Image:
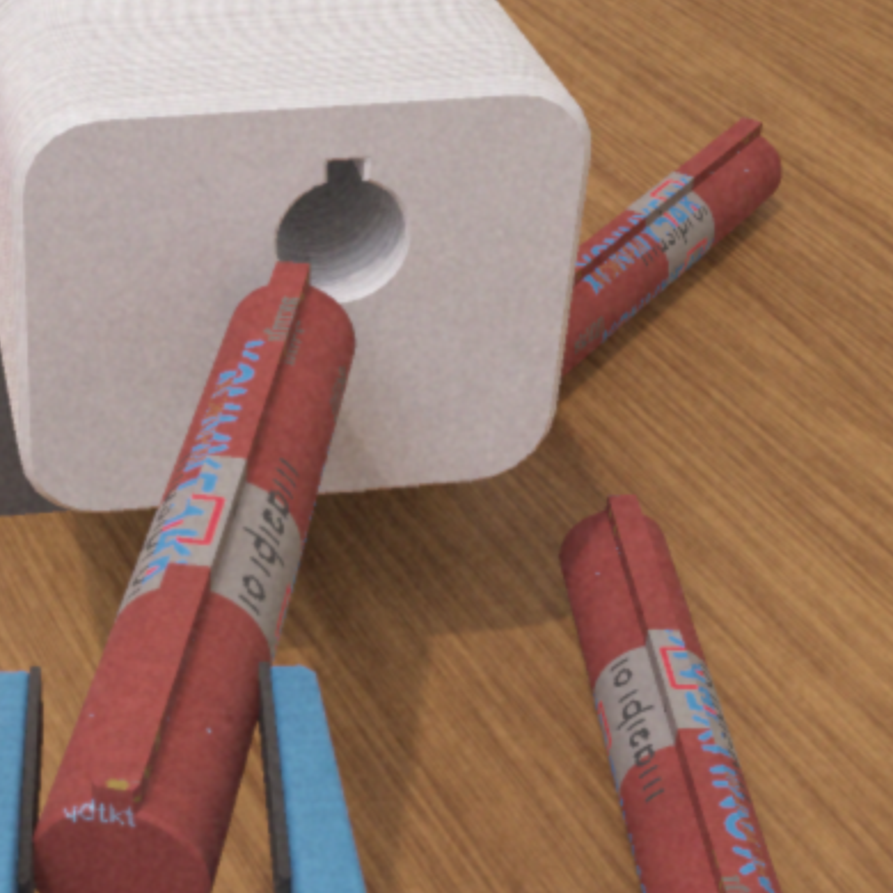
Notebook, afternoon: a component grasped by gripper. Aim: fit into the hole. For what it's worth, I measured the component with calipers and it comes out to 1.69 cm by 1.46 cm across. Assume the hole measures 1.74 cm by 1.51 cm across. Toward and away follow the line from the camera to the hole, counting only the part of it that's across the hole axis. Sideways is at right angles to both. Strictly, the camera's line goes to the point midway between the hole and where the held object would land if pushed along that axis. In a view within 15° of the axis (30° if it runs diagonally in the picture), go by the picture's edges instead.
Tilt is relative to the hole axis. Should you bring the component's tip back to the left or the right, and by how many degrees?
The left, 18°
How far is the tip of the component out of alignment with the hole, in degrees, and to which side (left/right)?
18 degrees, right
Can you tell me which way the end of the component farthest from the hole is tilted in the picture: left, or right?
Left
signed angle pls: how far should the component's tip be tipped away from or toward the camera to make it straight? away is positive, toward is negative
-11°
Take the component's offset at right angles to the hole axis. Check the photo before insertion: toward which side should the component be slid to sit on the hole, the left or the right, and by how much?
The right, 9.6 mm
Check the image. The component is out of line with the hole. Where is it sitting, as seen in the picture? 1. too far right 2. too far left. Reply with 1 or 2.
2
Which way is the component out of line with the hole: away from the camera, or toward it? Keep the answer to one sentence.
It is out of line away from the camera.
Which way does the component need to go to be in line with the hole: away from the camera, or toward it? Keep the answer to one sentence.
It needs to go toward the camera.
